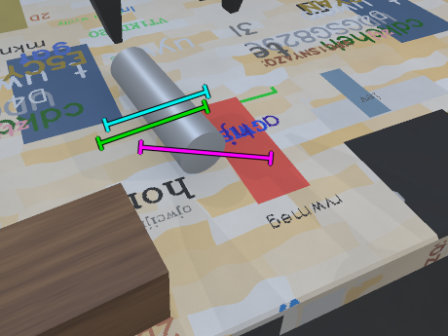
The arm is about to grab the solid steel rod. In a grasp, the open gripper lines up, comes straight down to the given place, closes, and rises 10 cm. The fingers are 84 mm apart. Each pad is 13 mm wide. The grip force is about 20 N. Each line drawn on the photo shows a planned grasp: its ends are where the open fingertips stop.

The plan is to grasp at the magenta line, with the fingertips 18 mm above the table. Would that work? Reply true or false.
false
